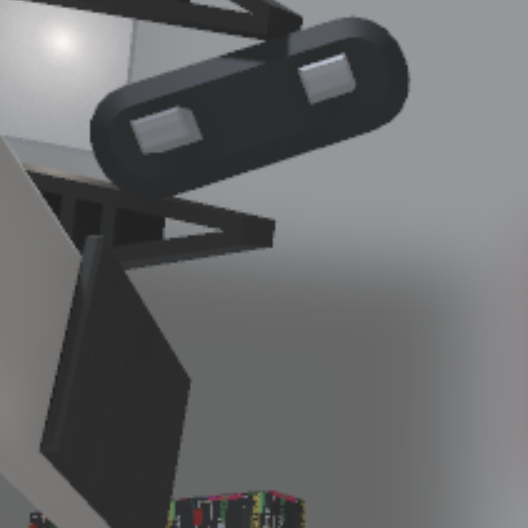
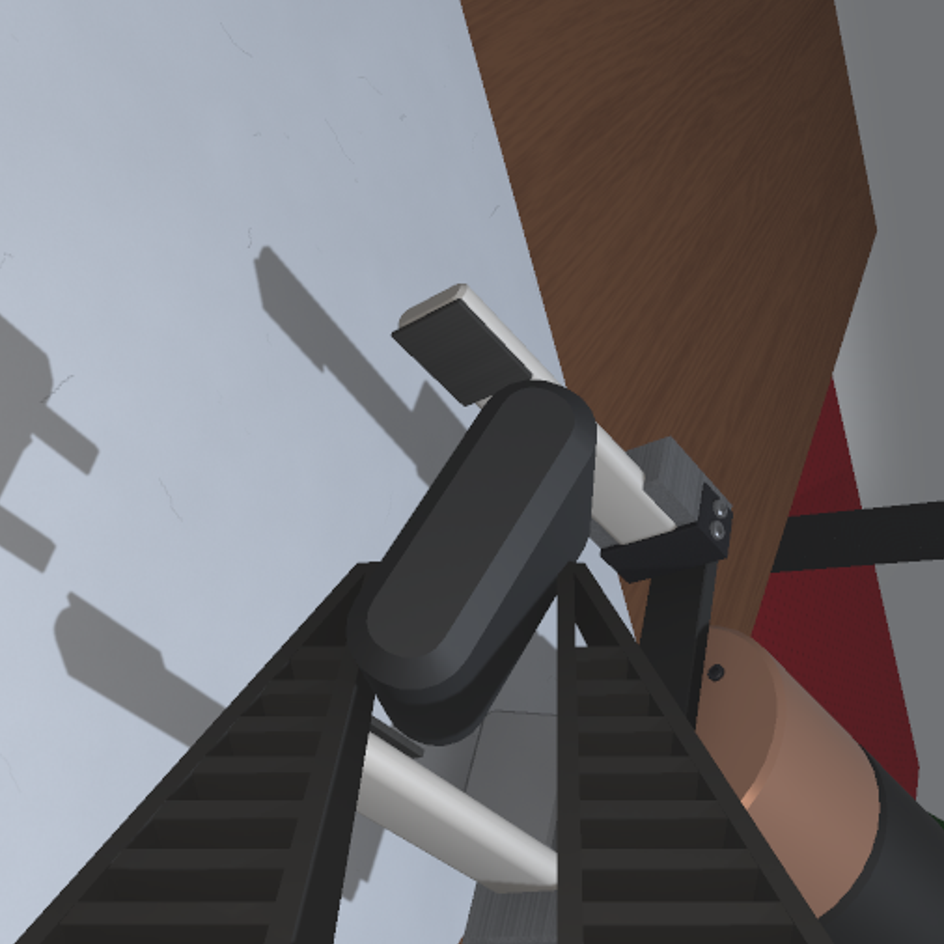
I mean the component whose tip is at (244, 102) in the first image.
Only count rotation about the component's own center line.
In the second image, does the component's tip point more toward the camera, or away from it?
away
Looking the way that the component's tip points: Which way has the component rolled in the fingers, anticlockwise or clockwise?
clockwise
